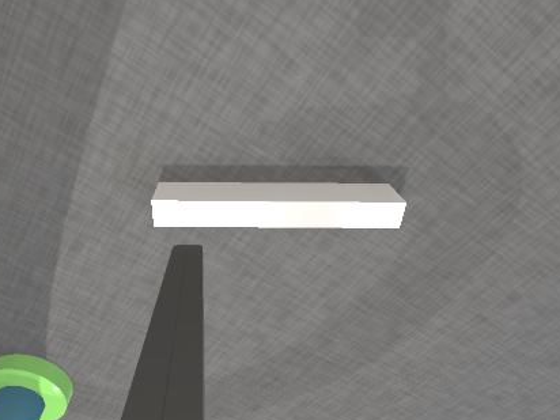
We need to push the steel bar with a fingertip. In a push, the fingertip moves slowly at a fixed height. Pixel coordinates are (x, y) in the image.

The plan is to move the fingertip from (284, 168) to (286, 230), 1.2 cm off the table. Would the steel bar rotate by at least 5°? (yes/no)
yes
